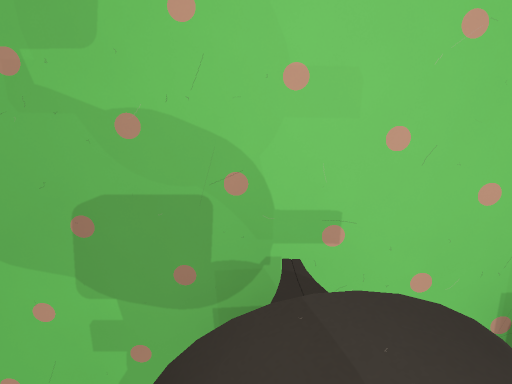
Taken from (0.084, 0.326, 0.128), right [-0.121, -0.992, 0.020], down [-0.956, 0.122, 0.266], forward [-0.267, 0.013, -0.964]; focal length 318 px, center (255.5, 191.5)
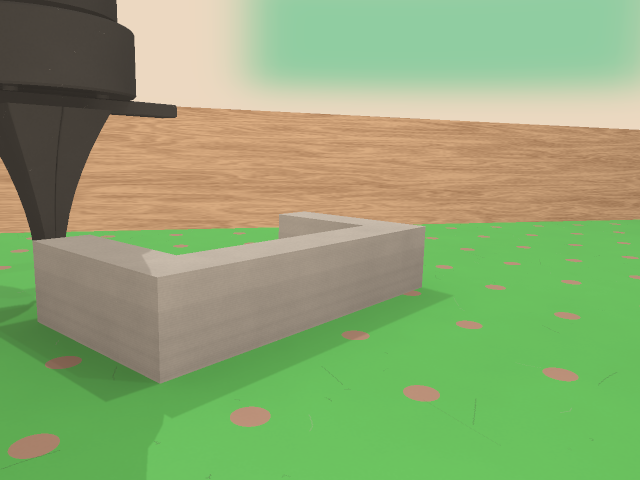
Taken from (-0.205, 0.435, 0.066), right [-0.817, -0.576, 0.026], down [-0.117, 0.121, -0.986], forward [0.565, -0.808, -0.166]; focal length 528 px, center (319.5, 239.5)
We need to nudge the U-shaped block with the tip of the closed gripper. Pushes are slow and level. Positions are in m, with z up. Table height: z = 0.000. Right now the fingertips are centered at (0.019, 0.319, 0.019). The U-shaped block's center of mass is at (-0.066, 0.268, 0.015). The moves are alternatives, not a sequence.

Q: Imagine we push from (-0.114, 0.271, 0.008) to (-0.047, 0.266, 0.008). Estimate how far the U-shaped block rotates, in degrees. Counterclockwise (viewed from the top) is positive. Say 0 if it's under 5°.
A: 0

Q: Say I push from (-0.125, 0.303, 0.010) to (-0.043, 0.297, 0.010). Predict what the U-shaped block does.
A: It slides, and turns clockwise by about 35° (seen from above).

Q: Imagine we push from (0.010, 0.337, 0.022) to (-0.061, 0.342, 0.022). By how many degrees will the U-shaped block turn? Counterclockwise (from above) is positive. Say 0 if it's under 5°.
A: 25

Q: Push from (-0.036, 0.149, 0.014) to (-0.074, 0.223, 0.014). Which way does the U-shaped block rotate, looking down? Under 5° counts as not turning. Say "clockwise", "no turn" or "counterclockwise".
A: clockwise

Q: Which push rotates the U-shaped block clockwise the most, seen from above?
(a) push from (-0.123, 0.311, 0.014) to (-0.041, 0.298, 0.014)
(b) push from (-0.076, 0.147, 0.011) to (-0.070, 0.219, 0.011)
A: (a)

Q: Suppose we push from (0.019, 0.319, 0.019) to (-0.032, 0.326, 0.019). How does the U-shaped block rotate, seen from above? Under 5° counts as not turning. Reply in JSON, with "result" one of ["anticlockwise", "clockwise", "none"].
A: {"result": "anticlockwise"}

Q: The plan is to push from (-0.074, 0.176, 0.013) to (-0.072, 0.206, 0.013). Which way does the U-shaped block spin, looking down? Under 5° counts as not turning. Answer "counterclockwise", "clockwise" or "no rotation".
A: no rotation

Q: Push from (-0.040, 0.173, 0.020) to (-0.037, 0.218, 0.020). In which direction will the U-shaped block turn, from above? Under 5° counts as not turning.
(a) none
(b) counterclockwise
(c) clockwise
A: b
